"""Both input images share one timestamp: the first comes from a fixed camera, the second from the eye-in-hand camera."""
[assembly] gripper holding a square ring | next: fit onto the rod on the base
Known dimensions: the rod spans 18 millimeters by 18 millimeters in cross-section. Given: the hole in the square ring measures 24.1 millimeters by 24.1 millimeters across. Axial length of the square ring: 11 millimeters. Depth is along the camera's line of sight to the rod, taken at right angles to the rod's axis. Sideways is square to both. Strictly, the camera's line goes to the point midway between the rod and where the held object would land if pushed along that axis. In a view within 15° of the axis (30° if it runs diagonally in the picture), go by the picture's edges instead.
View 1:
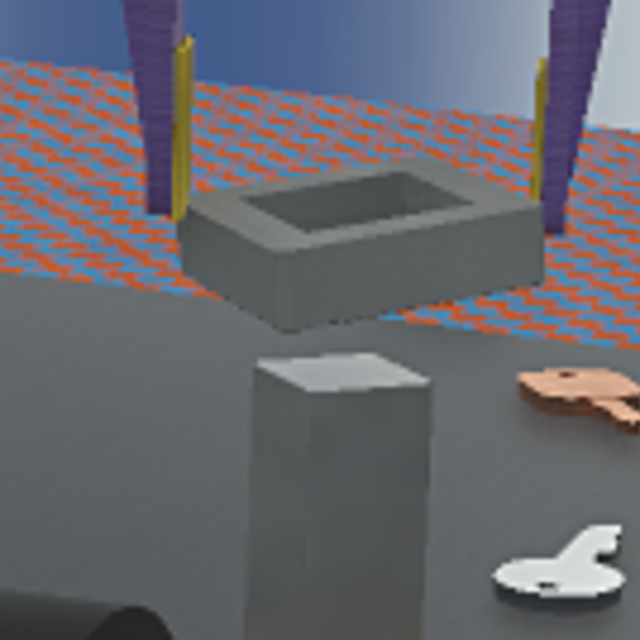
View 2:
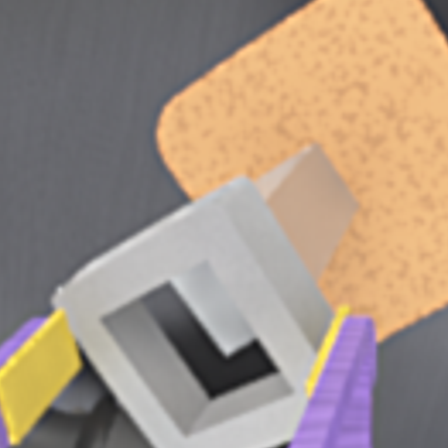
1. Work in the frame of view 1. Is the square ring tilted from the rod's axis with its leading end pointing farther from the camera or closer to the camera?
Farther
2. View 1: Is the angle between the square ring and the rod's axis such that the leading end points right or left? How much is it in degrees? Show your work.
Leading end at (362, 278)
10 mm back along its center line: (356, 206)
If it were straight, that would be at (365, 206)
The difference has a component of 9.1 px left
At about 7.58 px/mm, that's 9.1 / 7.58 = 1.2 mm
Its rear end leans asin(1.2 / 10) = 7° that way, so its leading end points right
Answer: Right, 7°
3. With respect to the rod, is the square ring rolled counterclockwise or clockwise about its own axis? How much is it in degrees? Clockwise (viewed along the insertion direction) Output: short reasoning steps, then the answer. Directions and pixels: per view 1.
Across its leading end, its midline runs from (228, 303) to (491, 255)
Matched to the rod, that would run from (232, 305) to (487, 253)
So it's rolled about 3° clockwise
Answer: Clockwise, 3°
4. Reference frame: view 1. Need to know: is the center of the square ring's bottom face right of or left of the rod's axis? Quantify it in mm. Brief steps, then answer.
Leading end at (362, 278), rod at (342, 372)
Gap along the axis ≈ 12.9 mm
Pushed straight on, it lands at (359, 371)
Its miss has a component of 16.2 px right
Scale that way ≈ 7.51 px/mm
Offset = 16.2 / 7.51 = 2.2 mm
Answer: Right, 2.2 mm
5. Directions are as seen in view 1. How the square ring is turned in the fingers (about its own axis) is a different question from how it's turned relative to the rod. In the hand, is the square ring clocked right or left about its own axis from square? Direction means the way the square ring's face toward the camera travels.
Right
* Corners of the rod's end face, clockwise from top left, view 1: (252, 362), (372, 353), (433, 382), (311, 392)
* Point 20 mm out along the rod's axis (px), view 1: (348, 227)
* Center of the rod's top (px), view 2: (234, 293)
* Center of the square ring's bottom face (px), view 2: (222, 320)
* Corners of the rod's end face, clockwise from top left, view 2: (167, 276), (243, 226), (302, 310), (226, 355)
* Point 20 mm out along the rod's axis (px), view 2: (196, 346)
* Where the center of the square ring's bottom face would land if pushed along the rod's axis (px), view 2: (244, 288)
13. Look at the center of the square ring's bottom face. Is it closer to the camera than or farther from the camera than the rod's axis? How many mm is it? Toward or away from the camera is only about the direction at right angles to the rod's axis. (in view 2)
Closer, 2.1 mm
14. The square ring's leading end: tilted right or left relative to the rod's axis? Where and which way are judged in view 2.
Right
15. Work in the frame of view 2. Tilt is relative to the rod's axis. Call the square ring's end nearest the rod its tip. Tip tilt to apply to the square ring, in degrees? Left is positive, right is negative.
+3°
